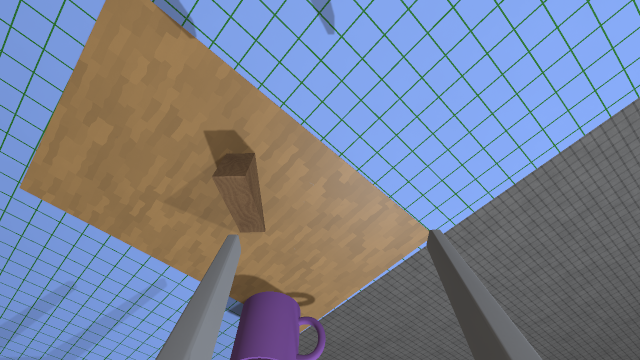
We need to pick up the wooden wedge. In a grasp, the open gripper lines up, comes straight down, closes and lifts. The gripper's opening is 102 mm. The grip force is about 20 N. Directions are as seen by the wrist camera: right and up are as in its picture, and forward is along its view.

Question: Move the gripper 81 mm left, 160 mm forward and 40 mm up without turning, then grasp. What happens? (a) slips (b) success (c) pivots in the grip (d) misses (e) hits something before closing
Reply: b

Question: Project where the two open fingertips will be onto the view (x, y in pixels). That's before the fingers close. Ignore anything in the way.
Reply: [204, 174] and [298, 171]

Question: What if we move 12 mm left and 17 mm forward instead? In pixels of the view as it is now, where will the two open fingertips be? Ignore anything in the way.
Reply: [227, 236] and [397, 231]

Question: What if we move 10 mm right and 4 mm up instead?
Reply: [258, 234] and [446, 230]

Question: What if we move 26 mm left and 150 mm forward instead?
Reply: [253, 212] and [351, 209]

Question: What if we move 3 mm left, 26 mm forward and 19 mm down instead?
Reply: [246, 263] and [407, 259]

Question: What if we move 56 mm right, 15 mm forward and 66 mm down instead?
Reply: [340, 348] and [513, 344]

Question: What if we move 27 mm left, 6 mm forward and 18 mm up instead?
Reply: [195, 208] and [376, 204]

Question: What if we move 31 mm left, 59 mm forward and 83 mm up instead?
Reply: [219, 112] and [356, 109]
